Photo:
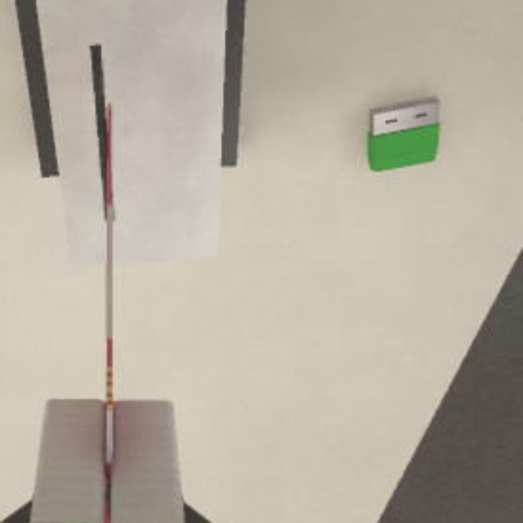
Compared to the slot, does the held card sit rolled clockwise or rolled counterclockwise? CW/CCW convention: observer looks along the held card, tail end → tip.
clockwise

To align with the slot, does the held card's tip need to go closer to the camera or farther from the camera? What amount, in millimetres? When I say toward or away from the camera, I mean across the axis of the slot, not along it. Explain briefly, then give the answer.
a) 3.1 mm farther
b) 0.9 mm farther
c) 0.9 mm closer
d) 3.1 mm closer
Tip at (108, 192), slot at (103, 141)
Gap along the axis ≈ 22.5 mm
Pushed straight in, it lands at (109, 150)
Its miss has a component of 9.6 px farther from the camera
Scale that way ≈ 3.08 px/mm
Offset = 9.6 / 3.08 = 3.1 mm
Final answer: d

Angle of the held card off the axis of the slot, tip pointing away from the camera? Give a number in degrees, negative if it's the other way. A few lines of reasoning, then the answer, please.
If it were straight, the held card would be seen about 32° from end-on
It's seen about 38° from end-on
Its tail end leans 38 - 32 = 6° farther from the camera, so its tip points closer to the camera
Final answer: -6
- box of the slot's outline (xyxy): [89, 45, 114, 221]
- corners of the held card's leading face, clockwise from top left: (107, 107), (111, 107), (109, 262), (106, 262)
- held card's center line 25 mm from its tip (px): (108, 257)
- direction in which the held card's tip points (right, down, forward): [0.00, -0.69, 0.73]
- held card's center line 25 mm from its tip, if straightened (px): (108, 249)
